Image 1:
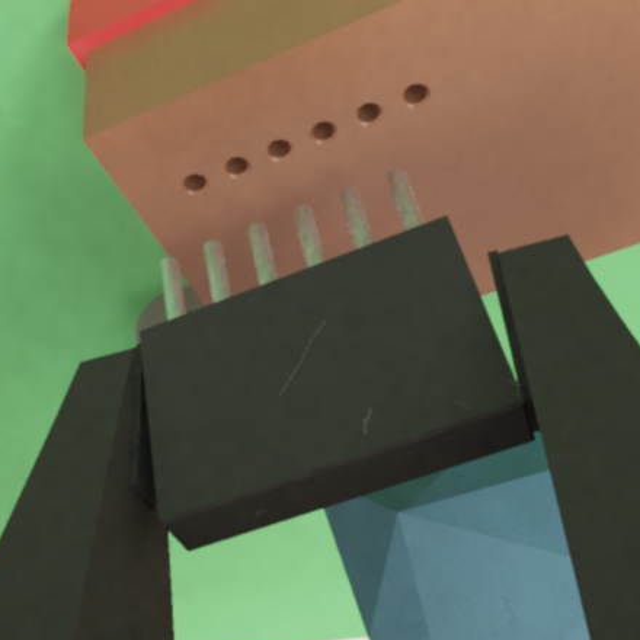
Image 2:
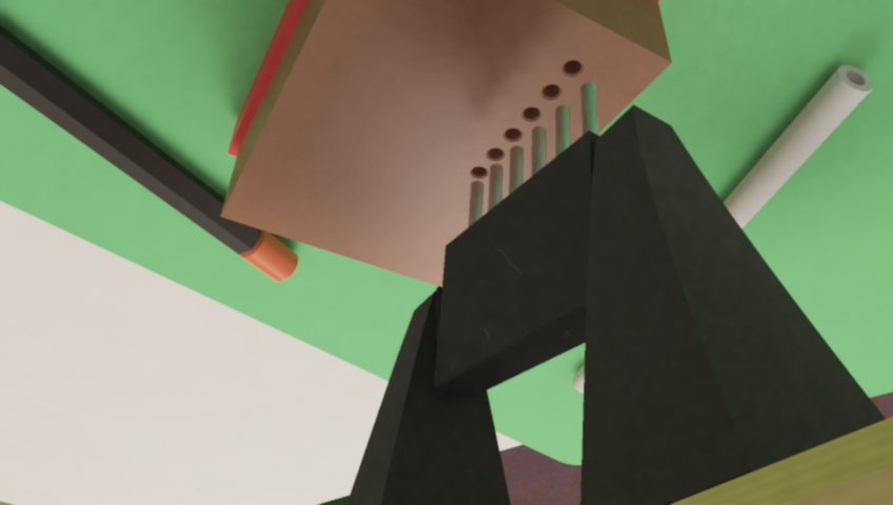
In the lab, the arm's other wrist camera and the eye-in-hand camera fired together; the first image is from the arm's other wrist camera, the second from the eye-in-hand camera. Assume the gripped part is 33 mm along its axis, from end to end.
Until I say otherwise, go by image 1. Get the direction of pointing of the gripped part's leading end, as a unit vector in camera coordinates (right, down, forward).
[-0.12, -0.75, 0.65]

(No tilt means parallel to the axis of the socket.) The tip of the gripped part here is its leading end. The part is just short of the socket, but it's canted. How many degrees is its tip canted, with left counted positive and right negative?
+4°

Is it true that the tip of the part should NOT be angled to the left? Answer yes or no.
yes

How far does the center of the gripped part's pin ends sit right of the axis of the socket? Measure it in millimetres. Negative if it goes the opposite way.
-4

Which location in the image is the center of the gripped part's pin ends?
x=279, y=220

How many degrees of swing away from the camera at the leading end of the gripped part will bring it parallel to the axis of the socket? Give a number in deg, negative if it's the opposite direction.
-1

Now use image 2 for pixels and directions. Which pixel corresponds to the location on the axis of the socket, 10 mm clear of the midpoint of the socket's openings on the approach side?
x=524, y=174

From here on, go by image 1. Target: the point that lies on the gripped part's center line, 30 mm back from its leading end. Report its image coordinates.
x=337, y=454

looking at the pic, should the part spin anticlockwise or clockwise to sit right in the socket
anticlockwise

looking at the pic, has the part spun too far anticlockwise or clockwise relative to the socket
clockwise

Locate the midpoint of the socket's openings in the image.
x=301, y=141

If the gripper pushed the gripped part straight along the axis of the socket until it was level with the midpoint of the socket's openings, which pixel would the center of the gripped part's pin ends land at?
x=272, y=170

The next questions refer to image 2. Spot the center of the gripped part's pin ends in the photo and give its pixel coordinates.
x=527, y=140

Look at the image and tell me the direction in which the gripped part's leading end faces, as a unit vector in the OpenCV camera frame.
[0.07, -0.85, 0.52]

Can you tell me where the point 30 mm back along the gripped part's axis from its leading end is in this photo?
x=525, y=333

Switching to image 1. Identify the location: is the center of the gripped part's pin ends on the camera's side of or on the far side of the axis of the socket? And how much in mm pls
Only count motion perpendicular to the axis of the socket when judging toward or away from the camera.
far side, 3 mm

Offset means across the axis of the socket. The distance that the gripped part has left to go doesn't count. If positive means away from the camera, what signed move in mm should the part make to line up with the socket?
-3 mm

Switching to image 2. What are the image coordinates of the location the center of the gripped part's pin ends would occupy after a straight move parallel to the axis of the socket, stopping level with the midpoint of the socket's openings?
x=525, y=101

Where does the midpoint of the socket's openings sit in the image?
x=522, y=125

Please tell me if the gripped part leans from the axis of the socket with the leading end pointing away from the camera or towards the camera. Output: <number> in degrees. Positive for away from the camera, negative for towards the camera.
-3

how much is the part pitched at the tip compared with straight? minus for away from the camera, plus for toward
+3°
